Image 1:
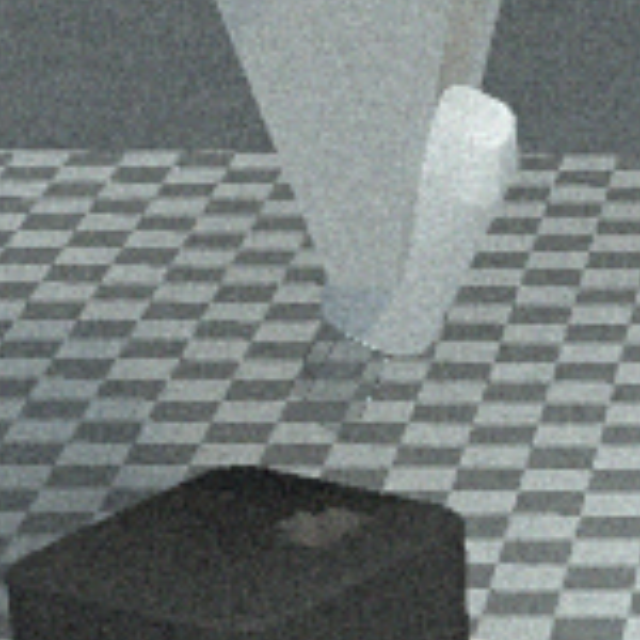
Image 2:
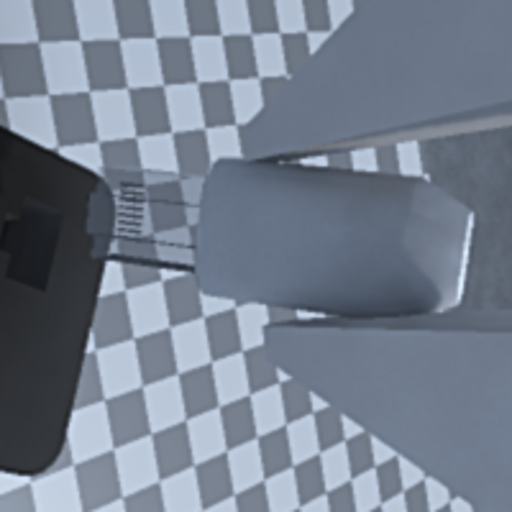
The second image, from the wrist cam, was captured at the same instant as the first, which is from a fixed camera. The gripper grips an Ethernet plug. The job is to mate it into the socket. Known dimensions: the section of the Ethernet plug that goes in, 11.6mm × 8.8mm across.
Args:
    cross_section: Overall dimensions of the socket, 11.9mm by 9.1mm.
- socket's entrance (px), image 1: (325, 527)
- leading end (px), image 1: (336, 402)
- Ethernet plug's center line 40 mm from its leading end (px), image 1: (459, 147)
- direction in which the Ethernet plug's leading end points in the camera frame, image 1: [-0.44, 0.72, 0.53]
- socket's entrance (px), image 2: (35, 244)
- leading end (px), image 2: (104, 211)
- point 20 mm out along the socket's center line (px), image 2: (125, 232)
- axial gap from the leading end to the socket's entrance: 14.8 mm
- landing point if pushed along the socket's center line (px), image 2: (40, 221)
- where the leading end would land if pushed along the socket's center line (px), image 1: (341, 518)

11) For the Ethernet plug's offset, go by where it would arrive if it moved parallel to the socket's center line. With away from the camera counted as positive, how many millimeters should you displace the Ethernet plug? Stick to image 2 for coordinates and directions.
-1.4 mm

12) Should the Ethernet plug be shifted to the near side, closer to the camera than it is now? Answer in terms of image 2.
Yes

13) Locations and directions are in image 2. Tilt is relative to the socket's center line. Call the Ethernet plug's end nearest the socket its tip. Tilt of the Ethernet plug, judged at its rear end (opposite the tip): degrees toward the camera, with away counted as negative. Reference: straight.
-27°

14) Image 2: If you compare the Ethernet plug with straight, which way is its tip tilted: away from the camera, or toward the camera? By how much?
Toward the camera, 27 degrees

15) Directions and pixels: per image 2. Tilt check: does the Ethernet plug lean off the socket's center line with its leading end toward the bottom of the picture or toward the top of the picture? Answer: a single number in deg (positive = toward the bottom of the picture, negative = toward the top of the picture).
-14

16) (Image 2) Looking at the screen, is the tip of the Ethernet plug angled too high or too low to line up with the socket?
Too high

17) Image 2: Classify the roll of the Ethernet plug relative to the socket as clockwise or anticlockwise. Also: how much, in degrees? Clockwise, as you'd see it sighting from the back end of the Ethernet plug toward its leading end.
anticlockwise, 23°

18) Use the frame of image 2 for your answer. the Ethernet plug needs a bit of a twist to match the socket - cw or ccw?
cw

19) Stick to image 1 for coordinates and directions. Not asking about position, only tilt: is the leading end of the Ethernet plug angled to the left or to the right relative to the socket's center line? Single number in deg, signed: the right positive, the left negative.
-22

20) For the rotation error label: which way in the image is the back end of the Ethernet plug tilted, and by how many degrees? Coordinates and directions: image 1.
Right, 22°
